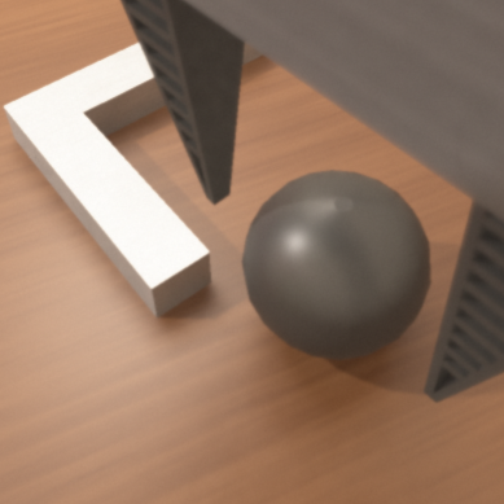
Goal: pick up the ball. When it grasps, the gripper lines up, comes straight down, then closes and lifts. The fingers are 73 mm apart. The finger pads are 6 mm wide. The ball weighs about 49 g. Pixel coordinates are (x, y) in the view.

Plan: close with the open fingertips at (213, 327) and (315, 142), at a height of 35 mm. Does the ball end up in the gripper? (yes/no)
no
